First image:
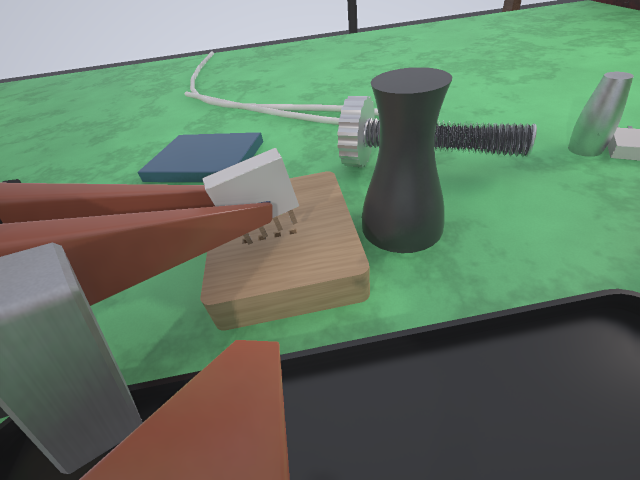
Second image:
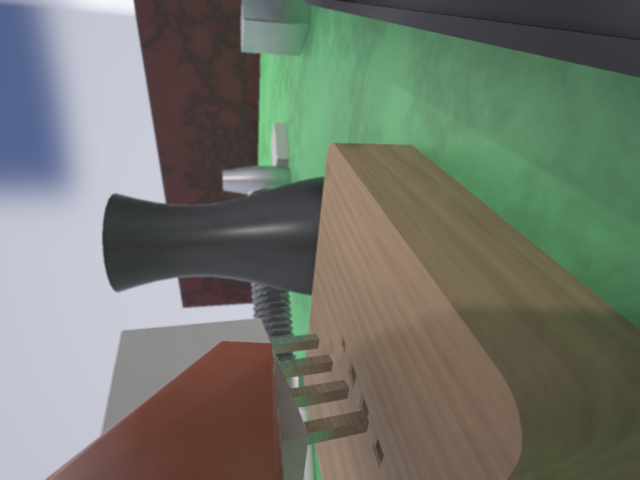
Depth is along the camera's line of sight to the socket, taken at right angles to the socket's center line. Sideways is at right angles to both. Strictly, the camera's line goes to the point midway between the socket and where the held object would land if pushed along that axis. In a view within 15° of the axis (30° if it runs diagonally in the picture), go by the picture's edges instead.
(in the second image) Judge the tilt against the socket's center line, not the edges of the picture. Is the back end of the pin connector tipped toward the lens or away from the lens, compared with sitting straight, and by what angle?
Toward the lens, 8°
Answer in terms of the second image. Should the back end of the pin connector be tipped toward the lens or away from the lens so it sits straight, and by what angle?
Away from the lens, 8°
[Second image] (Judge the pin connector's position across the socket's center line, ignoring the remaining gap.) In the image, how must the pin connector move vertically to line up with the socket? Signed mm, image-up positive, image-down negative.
-3.2 mm
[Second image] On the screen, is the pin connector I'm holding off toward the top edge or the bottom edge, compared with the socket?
top
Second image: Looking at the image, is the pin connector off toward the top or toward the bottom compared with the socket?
It's off toward the top of the image.
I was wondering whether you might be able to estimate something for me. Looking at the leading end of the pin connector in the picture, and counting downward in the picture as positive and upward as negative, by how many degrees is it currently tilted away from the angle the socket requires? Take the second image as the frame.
-2°
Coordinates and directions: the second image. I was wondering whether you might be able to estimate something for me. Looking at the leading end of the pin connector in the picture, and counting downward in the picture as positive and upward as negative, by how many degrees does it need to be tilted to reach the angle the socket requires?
+2°
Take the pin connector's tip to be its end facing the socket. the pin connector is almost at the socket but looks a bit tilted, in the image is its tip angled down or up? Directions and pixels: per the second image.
its tip is angled up.
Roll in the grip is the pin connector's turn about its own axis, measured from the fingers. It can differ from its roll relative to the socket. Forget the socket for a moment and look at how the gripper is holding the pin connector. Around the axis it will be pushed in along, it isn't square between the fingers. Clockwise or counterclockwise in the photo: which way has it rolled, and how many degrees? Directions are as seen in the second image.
clockwise, 9 degrees
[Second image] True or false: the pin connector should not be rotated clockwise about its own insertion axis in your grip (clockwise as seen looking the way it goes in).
True
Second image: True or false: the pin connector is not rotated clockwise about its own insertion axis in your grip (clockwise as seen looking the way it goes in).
False
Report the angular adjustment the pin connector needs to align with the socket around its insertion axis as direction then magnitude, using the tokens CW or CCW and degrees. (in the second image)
CW 12
